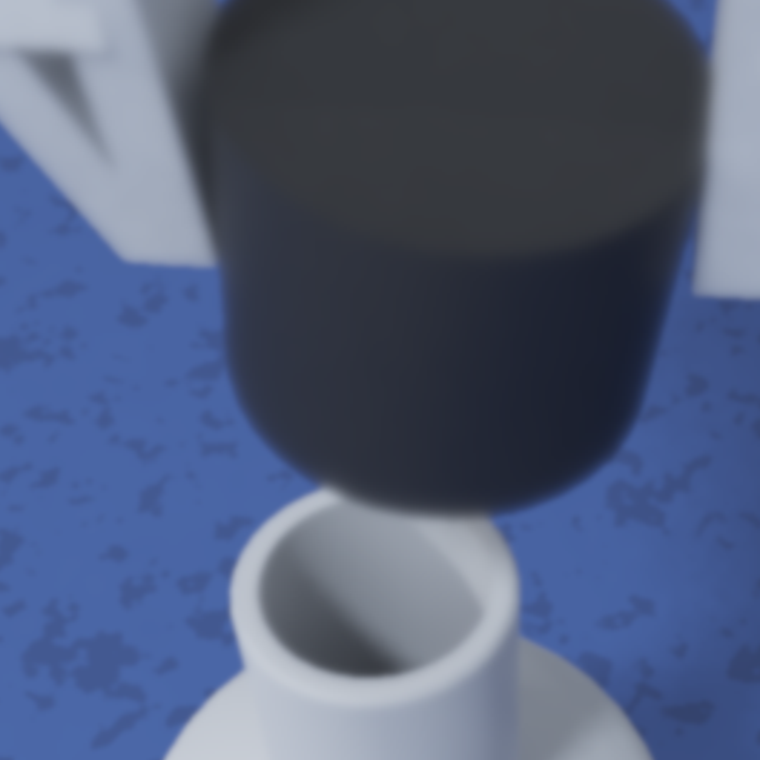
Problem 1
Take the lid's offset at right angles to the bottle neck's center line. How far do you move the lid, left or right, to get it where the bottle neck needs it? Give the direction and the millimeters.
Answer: 4.2 mm left
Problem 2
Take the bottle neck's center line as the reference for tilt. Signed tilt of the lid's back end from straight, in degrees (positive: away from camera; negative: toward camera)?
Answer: -5°
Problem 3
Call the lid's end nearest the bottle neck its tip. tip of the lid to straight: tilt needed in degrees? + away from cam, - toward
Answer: -5°
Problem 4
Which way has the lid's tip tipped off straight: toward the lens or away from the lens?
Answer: Away from the lens, by 5°.
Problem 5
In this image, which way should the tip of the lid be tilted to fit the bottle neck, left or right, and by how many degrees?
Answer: Right, 6 degrees
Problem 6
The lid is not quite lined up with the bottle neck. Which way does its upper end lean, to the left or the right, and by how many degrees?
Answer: To the right, 6°
